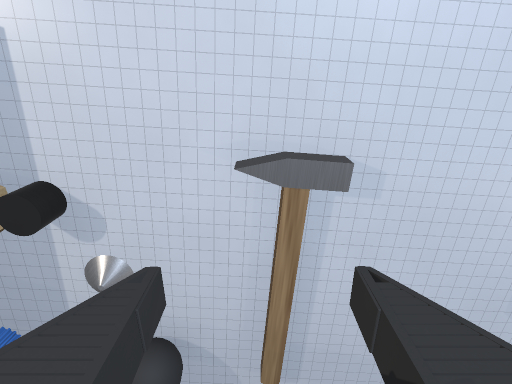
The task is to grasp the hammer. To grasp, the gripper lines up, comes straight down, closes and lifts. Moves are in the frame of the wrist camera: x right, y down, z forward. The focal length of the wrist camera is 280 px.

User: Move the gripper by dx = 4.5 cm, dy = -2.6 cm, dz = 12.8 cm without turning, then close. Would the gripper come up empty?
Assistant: Yes.

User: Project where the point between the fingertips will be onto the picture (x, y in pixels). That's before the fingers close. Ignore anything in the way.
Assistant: (311, 203)

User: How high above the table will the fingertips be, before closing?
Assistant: 3.2 cm
